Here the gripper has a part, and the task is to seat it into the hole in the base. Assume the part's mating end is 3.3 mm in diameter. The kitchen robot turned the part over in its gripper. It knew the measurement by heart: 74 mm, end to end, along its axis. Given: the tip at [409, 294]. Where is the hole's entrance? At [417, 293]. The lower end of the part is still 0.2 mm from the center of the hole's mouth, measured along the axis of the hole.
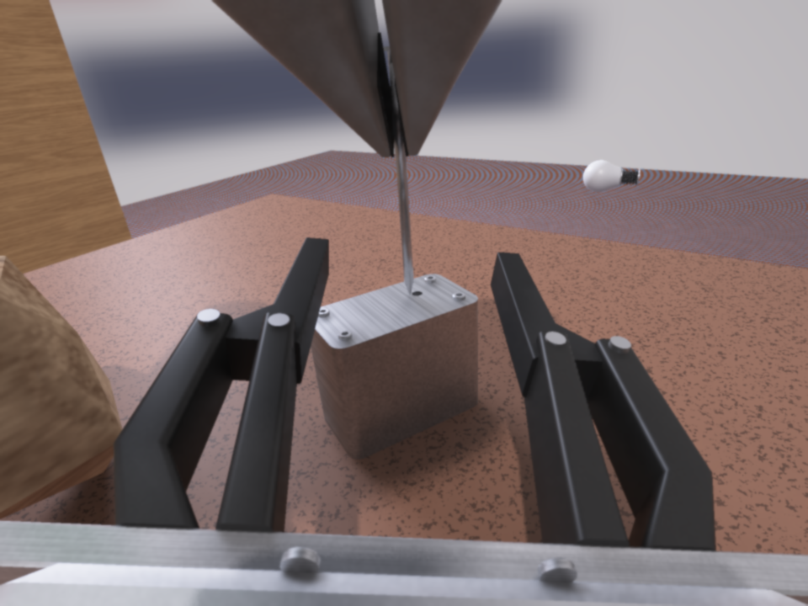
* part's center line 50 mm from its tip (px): [399, 139]
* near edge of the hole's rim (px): [417, 295]
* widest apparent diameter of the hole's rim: 11 px
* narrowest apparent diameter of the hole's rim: 5 px
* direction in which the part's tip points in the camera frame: [0.06, 0.88, 0.46]
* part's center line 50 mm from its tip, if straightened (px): [398, 139]
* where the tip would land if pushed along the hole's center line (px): [409, 294]
